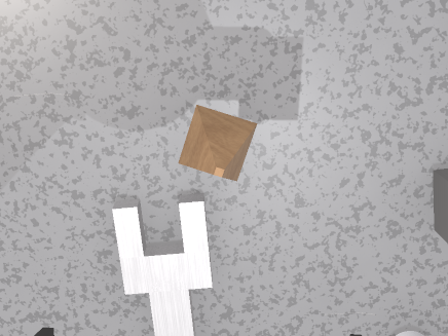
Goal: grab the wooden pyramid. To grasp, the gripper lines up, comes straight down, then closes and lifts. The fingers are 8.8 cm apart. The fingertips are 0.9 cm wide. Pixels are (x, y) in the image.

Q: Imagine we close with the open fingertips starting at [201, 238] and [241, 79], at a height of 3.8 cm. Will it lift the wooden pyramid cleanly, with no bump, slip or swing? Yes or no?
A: Yes
